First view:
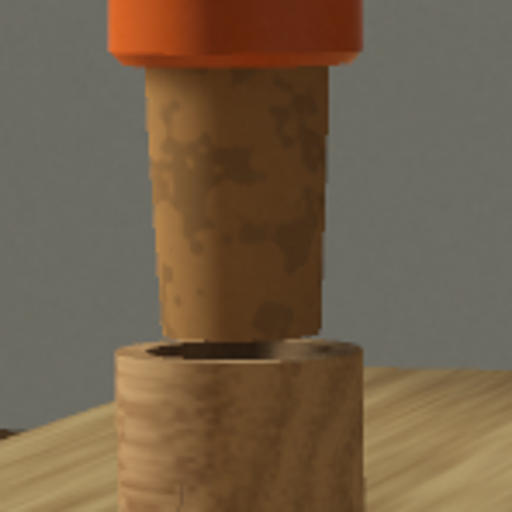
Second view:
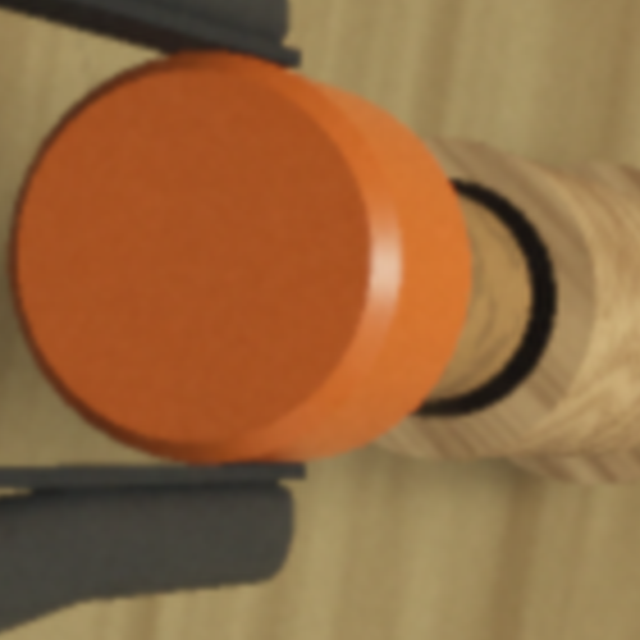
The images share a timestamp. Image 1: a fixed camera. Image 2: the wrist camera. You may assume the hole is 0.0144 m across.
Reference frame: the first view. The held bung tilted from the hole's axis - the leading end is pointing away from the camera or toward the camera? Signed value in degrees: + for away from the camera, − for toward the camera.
0
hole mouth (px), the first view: (238, 350)
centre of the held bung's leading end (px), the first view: (241, 333)
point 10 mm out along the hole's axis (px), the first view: (236, 220)
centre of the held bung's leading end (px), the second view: (428, 295)
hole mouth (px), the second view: (440, 298)
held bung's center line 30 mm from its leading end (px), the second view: (218, 260)
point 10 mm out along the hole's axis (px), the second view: (380, 288)
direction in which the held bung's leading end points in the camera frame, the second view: [0.12, -0.02, 0.99]
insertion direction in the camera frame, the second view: [0.12, -0.02, 0.99]
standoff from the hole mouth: 1.3 mm
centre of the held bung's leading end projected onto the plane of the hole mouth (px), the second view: (436, 296)
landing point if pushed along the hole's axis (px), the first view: (241, 350)
